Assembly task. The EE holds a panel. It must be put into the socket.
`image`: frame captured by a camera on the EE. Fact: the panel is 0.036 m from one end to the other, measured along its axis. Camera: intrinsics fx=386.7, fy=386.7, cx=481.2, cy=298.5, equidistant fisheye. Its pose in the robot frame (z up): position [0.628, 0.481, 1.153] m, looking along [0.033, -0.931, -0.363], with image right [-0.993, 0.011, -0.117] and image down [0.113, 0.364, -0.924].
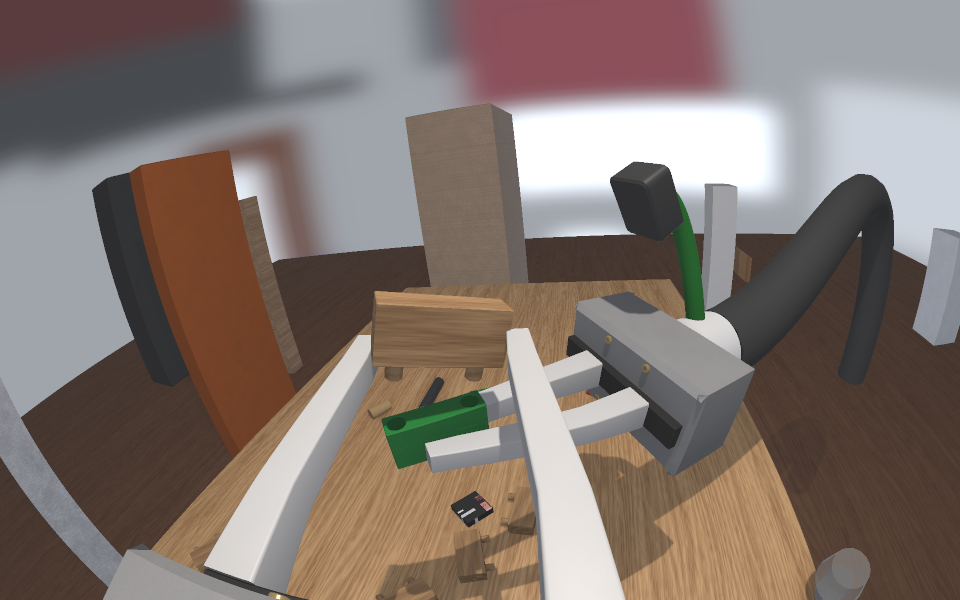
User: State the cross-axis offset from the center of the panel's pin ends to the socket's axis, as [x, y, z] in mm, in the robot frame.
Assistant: [3.3, 1.9, -0.1]
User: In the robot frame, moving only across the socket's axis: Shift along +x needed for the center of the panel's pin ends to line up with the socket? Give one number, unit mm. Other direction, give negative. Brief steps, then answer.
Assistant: Move right ≈ -3.6 mm, along [-0.98, -0.22, 0.00]
Move farther from the camera ≈ -1.1 mm, along [0.22, -0.97, 0.09]
x: -3.6 × -0.98 + -1.1 × 0.22 = 3.3 mm
Answer: 3.3
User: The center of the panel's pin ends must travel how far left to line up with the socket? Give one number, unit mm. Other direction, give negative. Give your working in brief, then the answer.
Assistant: Leading end at [434, 378], socket at [433, 412]
Gap along the axis ≈ 18.3 mm
Pushed straight in, it lands at [440, 408]
Its miss has a component of 7.8 px right
Scale that way ≈ 2.17 px/mm
Offset = 7.8 / 2.17 = 3.6 mm
Answer: 3.6
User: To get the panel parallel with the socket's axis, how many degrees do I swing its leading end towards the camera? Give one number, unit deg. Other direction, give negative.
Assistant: -7
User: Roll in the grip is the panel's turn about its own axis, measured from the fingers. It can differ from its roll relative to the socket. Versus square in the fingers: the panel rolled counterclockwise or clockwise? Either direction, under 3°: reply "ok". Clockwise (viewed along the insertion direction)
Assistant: Counterclockwise
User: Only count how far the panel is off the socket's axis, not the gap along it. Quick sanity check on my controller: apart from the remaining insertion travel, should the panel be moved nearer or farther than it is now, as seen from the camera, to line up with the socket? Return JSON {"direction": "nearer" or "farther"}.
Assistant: {"direction": "nearer"}
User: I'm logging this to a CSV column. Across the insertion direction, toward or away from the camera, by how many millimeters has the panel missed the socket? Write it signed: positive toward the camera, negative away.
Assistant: -1.1
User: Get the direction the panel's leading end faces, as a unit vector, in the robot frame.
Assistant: [0.27, 0.09, -0.96]
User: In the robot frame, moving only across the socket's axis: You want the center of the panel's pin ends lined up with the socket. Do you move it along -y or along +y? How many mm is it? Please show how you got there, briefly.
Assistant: Move right ≈ -3.6 mm, along [-0.98, -0.22, 0.00]
Move farther from the camera ≈ -1.1 mm, along [0.22, -0.97, 0.09]
y: -3.6 × -0.22 + -1.1 × -0.97 = 1.9 mm
Answer: 1.9 mm +y
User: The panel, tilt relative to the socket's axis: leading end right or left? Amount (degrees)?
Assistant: 16° left
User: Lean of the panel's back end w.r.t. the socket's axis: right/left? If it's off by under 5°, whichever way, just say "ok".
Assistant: Right
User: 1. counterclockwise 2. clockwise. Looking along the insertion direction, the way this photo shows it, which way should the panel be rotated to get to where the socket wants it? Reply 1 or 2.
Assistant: 1
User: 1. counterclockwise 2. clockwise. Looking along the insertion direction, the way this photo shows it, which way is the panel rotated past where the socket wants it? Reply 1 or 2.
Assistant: 2
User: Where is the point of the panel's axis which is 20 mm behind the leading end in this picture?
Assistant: [439, 336]
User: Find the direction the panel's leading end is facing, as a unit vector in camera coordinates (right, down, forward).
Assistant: [-0.16, 0.95, 0.27]
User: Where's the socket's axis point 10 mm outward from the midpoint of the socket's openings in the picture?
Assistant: [429, 395]
